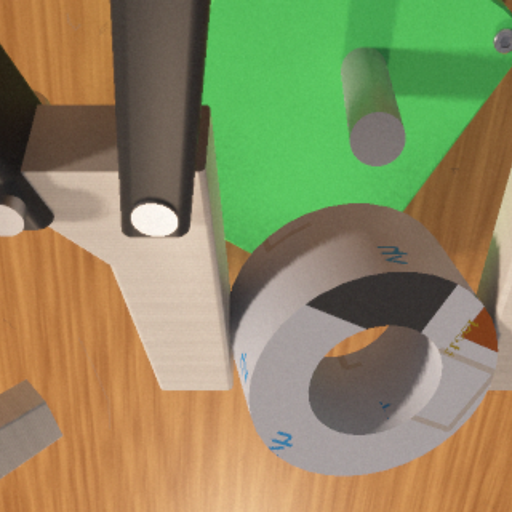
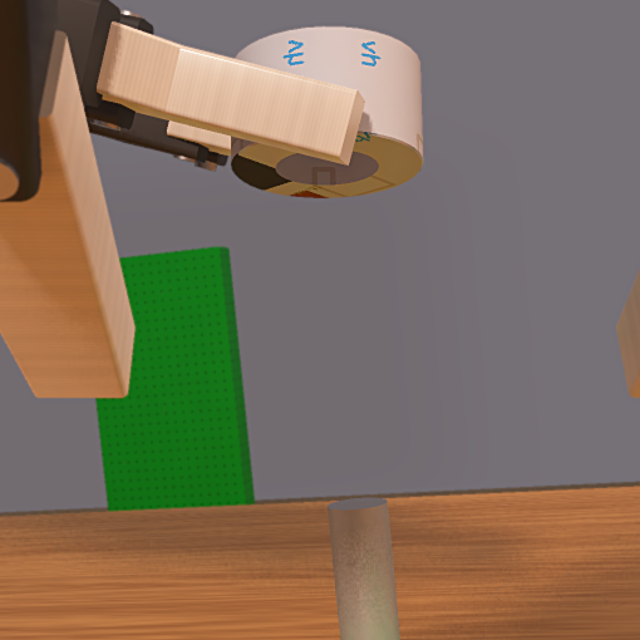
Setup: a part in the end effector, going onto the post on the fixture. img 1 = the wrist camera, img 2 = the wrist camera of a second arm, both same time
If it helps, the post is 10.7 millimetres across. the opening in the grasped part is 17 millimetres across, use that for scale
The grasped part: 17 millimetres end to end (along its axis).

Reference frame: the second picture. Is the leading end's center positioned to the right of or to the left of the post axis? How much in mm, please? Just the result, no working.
right, 0.3 mm
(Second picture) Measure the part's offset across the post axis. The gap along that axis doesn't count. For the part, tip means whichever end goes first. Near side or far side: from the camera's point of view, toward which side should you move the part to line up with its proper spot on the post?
Far side
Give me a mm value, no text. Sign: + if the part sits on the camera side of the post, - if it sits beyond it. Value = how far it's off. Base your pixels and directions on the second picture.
9.5
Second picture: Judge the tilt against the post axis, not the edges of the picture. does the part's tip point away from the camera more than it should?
no
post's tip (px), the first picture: (377, 139)
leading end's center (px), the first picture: (339, 307)
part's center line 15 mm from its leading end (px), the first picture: (371, 374)
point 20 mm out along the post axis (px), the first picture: (386, 182)
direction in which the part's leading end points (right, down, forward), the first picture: [-0.23, -0.62, 0.75]
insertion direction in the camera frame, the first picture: [0.00, -0.60, 0.80]
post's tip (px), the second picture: (357, 503)
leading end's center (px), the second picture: (327, 168)
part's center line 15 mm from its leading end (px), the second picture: (325, 81)
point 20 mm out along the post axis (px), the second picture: (346, 391)
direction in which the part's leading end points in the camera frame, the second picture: [0.01, 0.99, -0.15]
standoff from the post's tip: 57.6 mm
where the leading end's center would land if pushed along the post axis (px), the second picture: (360, 513)
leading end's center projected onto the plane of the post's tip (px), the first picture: (328, 148)
